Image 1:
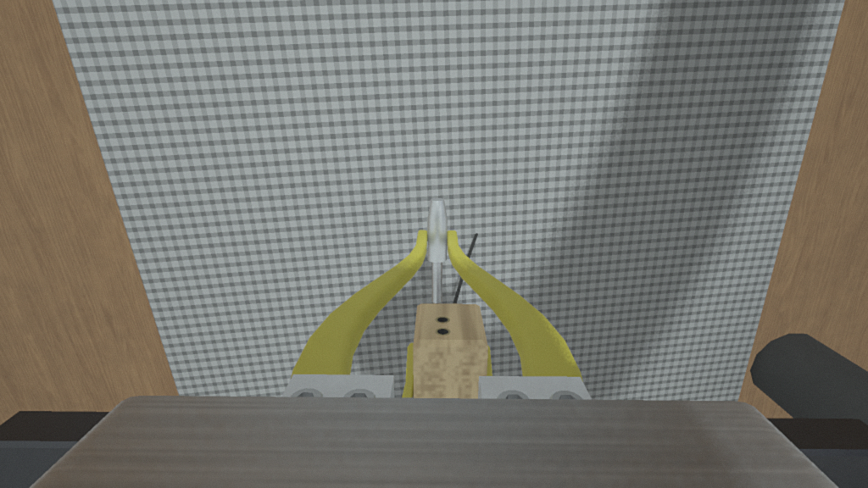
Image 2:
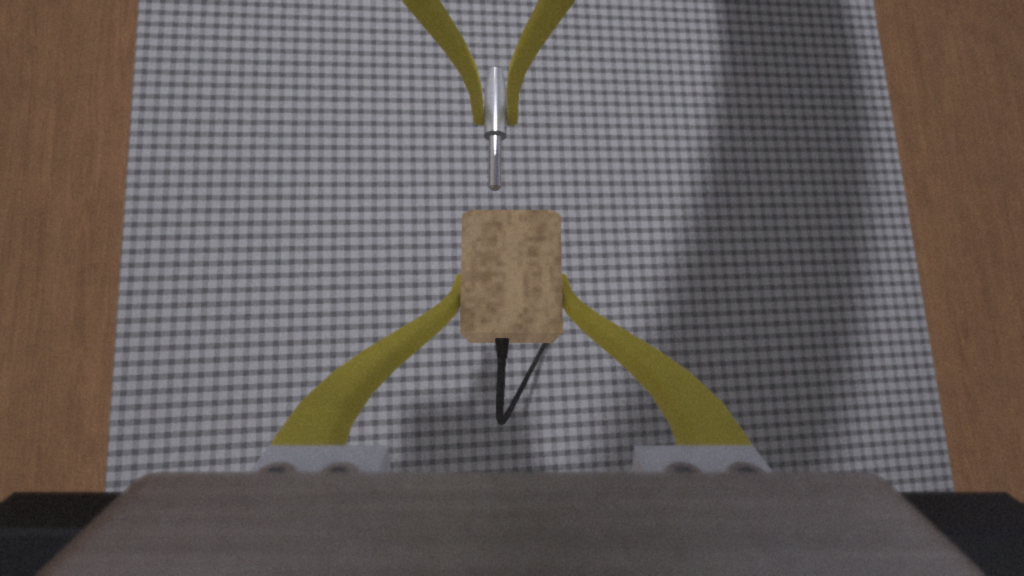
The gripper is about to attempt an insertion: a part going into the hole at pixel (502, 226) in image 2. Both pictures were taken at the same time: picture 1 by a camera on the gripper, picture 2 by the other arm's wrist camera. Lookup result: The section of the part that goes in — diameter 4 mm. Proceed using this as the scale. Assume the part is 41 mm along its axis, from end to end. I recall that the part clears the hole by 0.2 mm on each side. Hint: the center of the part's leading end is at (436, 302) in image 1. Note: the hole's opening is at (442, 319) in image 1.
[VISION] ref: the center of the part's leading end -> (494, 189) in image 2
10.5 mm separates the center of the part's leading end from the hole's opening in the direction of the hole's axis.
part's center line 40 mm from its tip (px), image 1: (437, 202)
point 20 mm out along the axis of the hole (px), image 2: (502, 168)
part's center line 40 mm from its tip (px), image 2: (495, 74)
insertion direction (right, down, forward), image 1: [0.00, 0.95, 0.32]
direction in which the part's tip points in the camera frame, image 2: [0.00, 0.98, -0.19]
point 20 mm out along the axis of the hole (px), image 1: (443, 274)
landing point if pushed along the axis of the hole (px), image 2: (494, 221)
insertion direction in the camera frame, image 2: [0.00, 0.98, -0.19]
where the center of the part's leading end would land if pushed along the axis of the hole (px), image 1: (436, 326)

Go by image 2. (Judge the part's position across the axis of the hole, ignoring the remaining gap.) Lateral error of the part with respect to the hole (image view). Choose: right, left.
Left

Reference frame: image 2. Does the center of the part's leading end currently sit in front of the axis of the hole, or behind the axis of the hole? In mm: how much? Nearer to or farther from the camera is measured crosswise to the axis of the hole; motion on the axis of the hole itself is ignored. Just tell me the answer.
in front, 5.2 mm

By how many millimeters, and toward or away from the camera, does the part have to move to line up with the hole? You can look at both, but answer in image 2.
5.2 mm away from the camera.
